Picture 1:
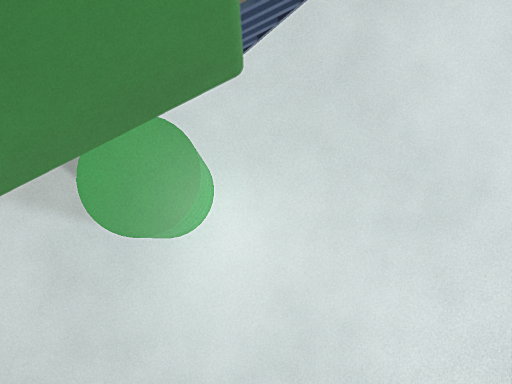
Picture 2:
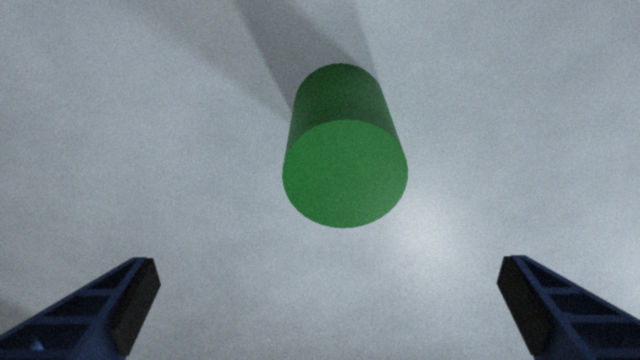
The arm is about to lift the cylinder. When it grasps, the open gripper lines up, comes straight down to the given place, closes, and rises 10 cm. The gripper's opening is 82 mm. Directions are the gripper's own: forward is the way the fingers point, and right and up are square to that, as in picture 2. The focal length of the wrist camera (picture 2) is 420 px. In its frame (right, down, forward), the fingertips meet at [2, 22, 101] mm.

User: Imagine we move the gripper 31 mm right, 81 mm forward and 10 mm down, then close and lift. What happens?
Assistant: A finger hits the cylinder on the way in.
